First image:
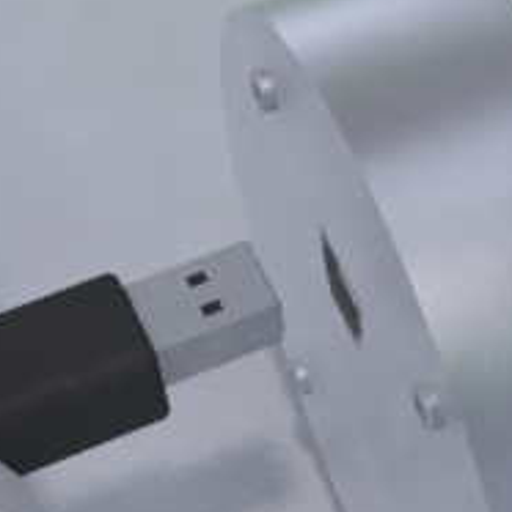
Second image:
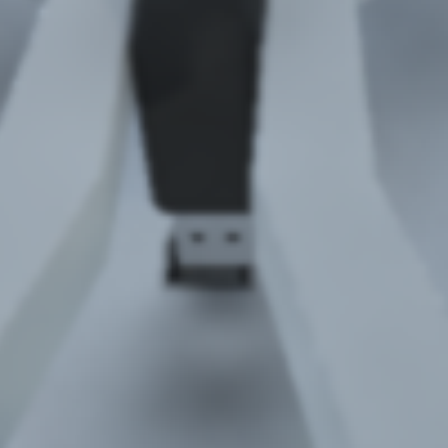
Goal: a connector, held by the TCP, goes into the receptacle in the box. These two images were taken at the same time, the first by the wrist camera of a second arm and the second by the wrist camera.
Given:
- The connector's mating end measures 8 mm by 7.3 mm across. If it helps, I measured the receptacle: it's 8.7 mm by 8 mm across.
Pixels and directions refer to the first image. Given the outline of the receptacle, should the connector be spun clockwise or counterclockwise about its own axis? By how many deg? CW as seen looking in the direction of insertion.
0.0 degrees
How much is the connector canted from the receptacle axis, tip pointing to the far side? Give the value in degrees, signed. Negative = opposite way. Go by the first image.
0.0
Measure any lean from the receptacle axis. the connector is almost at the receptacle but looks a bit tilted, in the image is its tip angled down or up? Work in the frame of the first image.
its tip is angled up.
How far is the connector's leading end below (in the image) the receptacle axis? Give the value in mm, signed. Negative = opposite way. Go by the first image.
-2.0
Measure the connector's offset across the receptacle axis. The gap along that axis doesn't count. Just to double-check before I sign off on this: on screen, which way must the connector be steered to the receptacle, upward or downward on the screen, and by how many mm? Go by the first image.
Downward, 2.0 mm
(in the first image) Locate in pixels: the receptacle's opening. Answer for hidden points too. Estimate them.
(342, 292)
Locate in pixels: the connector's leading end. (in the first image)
(268, 294)
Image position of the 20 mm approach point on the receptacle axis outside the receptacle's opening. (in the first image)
(132, 365)
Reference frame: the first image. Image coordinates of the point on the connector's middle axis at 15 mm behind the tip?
(111, 355)
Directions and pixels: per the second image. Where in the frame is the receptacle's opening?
(209, 250)
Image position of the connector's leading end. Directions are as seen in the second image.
(220, 232)
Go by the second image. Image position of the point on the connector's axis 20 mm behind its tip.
(208, 126)
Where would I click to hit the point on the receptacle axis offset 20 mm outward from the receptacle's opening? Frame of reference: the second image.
(203, 153)
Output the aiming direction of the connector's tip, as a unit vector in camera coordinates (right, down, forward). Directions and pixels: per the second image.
[0.00, 0.66, 0.76]
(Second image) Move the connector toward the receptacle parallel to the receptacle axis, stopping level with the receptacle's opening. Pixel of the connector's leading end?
(221, 262)
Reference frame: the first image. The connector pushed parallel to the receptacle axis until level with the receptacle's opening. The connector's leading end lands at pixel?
(335, 271)
